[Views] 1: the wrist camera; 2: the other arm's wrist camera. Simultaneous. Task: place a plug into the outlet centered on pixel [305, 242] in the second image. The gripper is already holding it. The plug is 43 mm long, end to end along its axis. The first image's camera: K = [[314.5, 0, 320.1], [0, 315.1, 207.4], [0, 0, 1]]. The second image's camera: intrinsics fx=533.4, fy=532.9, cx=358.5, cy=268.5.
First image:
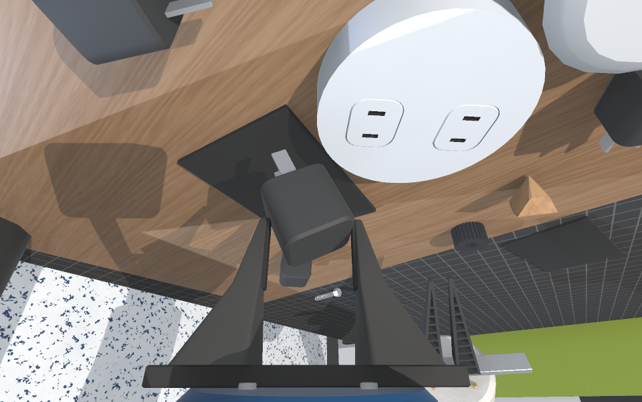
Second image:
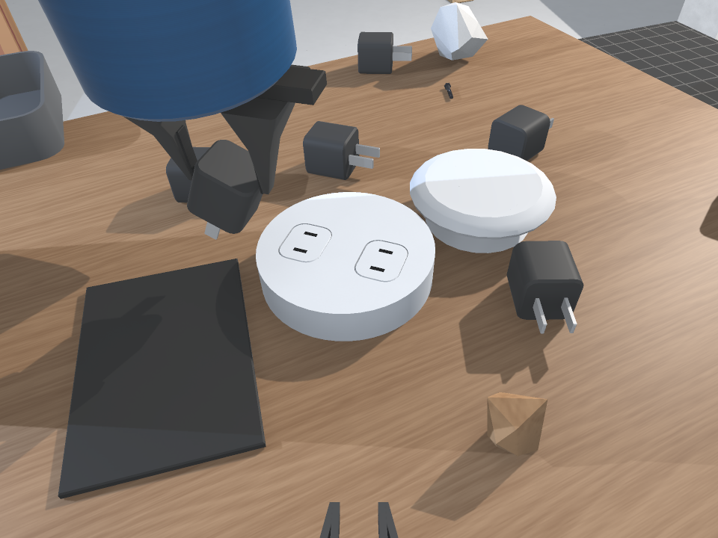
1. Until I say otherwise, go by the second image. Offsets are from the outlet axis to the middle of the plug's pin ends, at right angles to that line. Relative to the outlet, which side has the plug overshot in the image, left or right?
Left
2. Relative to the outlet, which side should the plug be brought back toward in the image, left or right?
Right
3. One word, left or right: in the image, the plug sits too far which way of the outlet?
left
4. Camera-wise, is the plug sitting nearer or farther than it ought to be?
farther
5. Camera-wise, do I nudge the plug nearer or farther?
nearer
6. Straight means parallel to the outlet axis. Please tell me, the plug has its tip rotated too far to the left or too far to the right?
Too far to the left.
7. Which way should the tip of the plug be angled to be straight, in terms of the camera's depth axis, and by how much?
Toward the camera, 14°
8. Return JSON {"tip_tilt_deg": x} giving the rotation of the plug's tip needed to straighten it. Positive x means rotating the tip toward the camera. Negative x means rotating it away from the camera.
{"tip_tilt_deg": 14}
